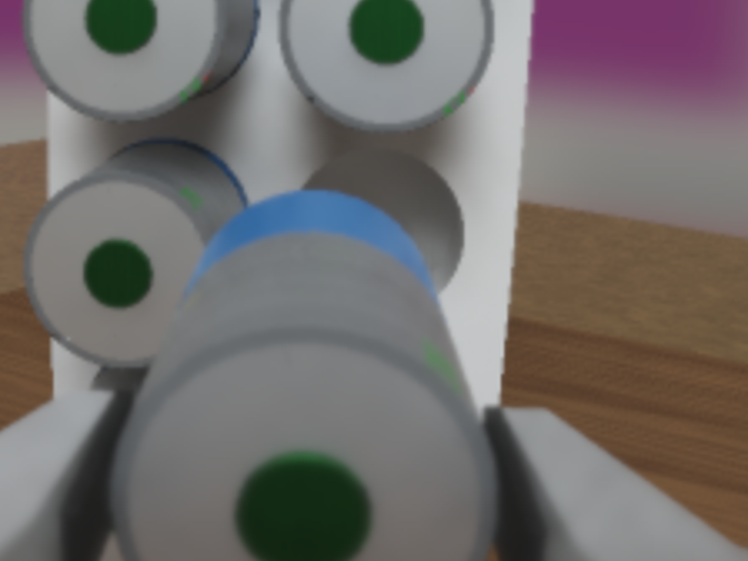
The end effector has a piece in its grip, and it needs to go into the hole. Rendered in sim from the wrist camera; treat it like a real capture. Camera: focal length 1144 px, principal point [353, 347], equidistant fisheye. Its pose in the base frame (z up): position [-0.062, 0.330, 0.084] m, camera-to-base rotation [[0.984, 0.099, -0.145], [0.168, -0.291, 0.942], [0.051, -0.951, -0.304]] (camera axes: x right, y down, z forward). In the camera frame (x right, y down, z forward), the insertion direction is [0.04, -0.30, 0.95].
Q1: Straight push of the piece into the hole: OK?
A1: No. Swing the piece's tail end 3 degrees left, pivoting on its tip. Shift the piece 7.4 mm right and 3.9 mm toward the bottom of the picture. Then slide it straight in.

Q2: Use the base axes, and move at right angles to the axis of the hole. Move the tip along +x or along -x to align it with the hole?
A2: +x

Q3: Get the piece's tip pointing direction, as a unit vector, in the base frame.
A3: [-0.19, 0.98, 0.00]

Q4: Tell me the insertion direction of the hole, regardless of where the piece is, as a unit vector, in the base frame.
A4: [-0.13, 0.99, 0.00]
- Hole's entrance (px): [376, 235]
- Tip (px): [311, 310]
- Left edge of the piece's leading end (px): [189, 311]
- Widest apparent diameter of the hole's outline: 176 px
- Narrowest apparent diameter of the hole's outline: 171 px
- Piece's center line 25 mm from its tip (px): [309, 371]
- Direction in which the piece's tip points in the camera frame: [-0.02, -0.31, 0.95]

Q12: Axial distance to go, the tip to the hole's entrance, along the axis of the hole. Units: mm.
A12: Unclear from nearly end-on: roughly 53 to 76 mm. A look from the side would settle it.
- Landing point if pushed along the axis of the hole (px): [337, 215]
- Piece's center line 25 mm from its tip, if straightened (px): [295, 370]
